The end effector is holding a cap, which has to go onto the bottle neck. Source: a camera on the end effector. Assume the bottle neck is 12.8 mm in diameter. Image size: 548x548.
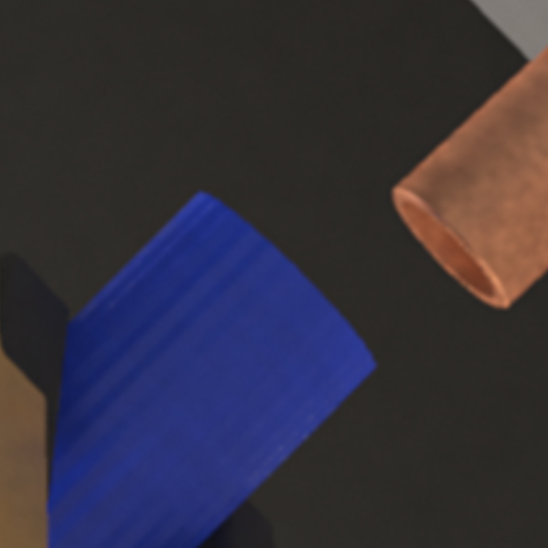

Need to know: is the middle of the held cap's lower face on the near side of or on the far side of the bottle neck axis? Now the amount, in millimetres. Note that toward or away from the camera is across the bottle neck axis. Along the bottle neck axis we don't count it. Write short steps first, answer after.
Leading end at (286, 280), bottle neck at (447, 249)
Gap along the axis ≈ 11.4 mm
Pushed straight on, it lands at (392, 181)
Its miss has a component of 7.2 px to the near side
Scale that way ≈ 2.44 px/mm
Offset = 7.2 / 2.44 = 3.0 mm
Final answer: near side, 3.0 mm
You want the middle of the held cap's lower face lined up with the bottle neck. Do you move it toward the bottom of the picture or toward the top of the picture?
down
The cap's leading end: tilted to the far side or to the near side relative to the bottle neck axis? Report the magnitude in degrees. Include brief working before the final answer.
If it were straight, the cap would be seen about 84° from end-on
It's seen about 83° from end-on
Its tail end leans 84 - 83 = 1° to the near side, so its leading end points to the far side
Final answer: far side, 1 deg
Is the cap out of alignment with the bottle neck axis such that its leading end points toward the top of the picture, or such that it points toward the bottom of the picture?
up
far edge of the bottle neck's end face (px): (435, 258)
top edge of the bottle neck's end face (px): (392, 191)
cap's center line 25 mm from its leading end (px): (57, 509)
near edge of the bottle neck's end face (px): (461, 240)
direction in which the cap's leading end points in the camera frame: [0.71, -0.71, 0.04]
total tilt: 3 deg
